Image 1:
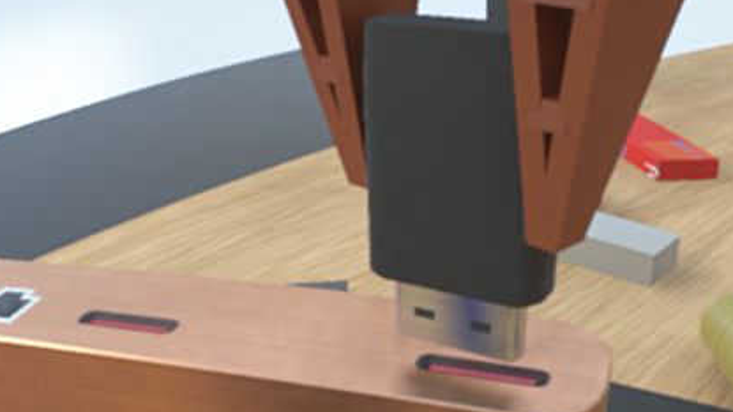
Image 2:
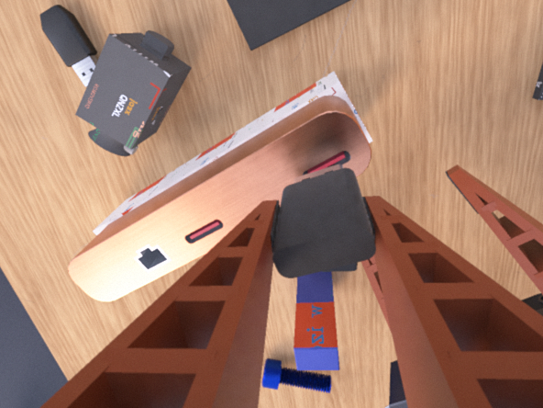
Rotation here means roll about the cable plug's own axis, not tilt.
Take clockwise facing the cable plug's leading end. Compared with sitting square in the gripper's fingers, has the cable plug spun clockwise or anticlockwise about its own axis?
clockwise
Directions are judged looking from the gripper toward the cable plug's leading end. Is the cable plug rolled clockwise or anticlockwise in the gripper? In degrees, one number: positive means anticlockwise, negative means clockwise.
16
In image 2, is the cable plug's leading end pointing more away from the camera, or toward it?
away
